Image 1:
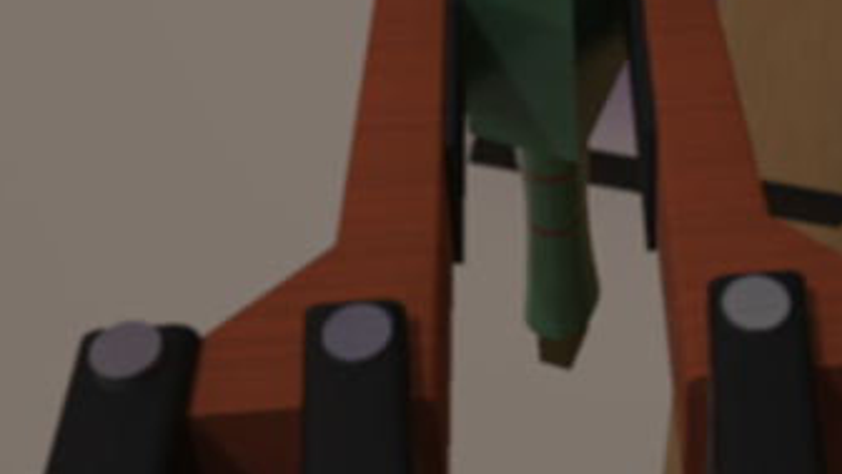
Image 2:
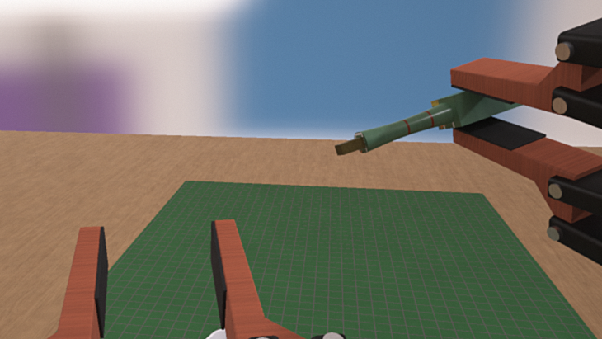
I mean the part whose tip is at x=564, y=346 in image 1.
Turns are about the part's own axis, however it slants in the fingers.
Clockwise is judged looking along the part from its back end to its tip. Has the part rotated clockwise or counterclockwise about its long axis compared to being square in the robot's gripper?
Clockwise
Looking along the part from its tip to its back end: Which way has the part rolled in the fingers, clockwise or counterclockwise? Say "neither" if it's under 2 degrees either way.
Counterclockwise
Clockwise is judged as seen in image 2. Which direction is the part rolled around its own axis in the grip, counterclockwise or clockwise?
Counterclockwise
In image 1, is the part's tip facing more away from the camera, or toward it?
Away
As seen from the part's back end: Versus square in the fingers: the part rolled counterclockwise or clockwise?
Clockwise
